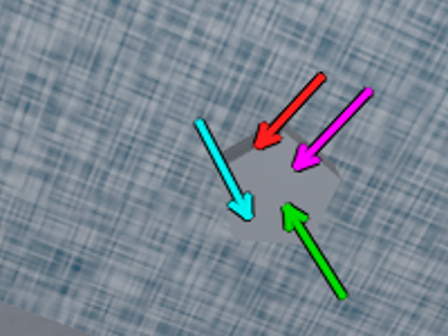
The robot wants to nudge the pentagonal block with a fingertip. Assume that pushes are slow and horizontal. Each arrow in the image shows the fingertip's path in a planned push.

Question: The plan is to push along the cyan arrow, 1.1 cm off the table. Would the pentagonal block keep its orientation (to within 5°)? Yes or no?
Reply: No
